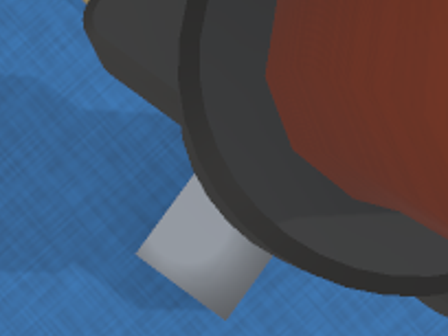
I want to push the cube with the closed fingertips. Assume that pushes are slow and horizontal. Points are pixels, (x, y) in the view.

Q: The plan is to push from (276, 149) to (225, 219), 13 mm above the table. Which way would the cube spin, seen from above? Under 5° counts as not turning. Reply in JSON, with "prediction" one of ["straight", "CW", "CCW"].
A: {"prediction": "straight"}
